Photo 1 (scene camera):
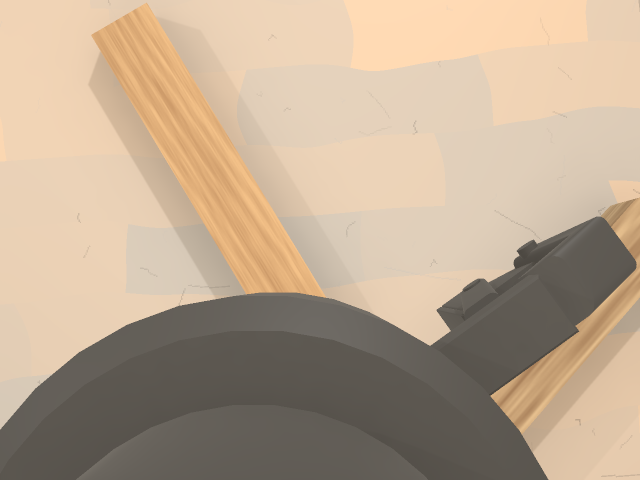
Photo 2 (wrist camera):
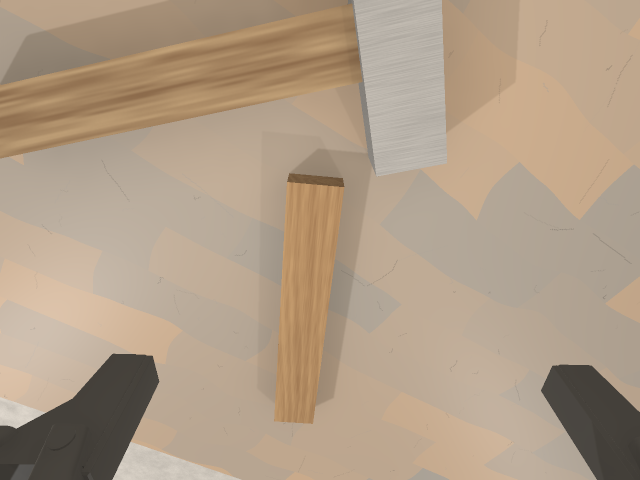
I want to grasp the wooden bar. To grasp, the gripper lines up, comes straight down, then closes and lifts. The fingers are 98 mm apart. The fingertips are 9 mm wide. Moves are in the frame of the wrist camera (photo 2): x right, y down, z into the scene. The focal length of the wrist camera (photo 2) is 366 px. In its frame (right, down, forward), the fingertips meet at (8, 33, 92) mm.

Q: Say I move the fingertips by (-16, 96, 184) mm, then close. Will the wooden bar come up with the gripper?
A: Yes.
